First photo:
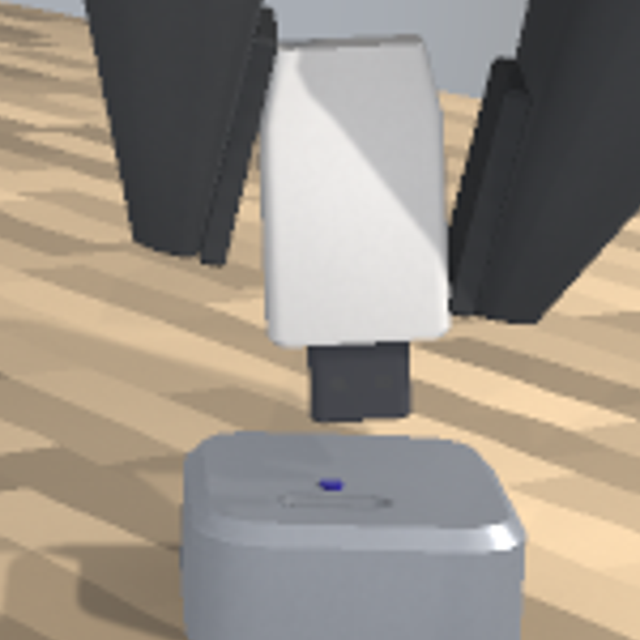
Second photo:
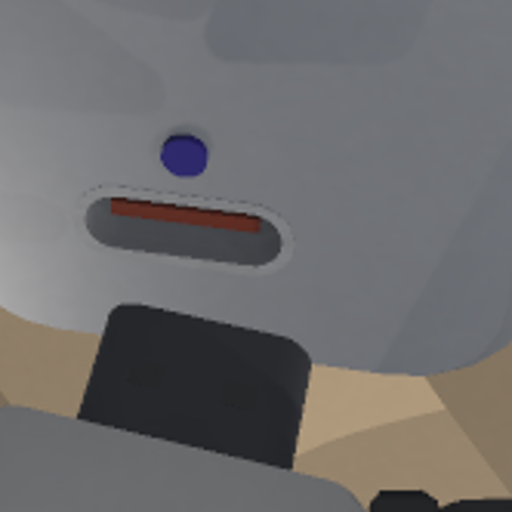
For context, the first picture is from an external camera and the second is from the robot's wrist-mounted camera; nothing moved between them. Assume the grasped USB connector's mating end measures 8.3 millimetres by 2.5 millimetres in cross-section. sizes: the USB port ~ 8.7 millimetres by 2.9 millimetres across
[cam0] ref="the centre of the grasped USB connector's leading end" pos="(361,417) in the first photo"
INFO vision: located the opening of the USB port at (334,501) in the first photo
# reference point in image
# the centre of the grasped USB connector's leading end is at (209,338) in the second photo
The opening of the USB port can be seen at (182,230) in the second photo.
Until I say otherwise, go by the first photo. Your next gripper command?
Swing the grasped USB connector's back end 5 degrees right and 4 degrees away from the camera, pivoting on its tip. Shift the grasped USB connector 2 mm left and 1 mm toward the camera. Then push it straight in.
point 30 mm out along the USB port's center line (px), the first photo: (354,135)
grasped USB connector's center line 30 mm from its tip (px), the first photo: (347,55)
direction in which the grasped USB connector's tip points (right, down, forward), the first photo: [0.04, 0.99, 0.14]
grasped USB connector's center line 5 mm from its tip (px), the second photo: (182,445)
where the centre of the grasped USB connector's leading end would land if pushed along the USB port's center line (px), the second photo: (226,215)
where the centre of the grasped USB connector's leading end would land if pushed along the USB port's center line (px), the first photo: (356,498)
